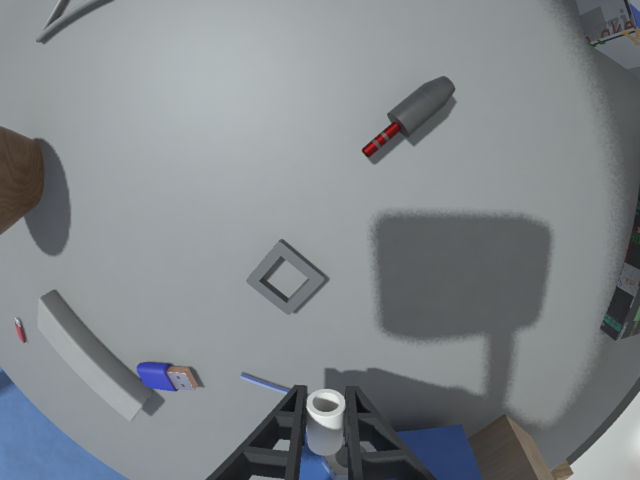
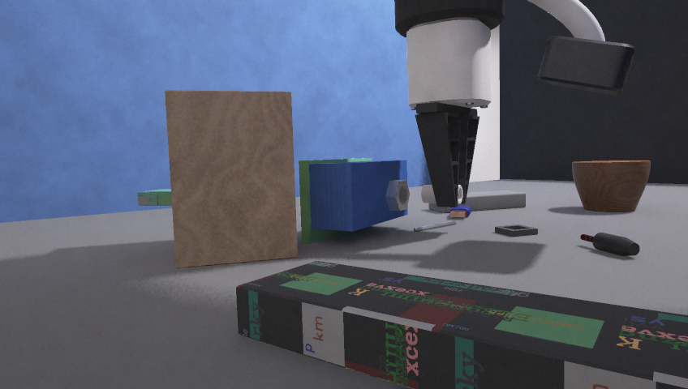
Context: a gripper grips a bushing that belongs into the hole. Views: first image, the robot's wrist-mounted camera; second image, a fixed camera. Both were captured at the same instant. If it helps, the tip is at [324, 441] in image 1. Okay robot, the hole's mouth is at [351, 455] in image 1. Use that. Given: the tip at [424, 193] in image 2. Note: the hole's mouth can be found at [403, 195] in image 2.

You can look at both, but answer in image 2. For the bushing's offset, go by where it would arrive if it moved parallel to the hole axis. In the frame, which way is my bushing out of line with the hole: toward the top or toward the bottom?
top
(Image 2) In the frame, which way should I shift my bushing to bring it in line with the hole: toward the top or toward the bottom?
bottom
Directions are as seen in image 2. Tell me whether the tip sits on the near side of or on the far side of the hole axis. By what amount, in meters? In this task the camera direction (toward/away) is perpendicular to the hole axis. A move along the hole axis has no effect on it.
far side, 0.0110 m
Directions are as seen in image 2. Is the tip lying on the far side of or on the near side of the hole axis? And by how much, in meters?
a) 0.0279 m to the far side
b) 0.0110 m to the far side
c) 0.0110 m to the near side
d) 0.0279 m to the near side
b
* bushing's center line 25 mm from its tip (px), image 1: [325, 403]
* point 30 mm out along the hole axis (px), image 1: [358, 415]
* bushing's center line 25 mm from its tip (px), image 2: [459, 194]
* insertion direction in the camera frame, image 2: [-0.85, -0.02, 0.53]
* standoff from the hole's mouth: 0.0117 m
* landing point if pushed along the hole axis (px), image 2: [409, 193]
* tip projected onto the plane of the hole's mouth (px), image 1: [324, 455]
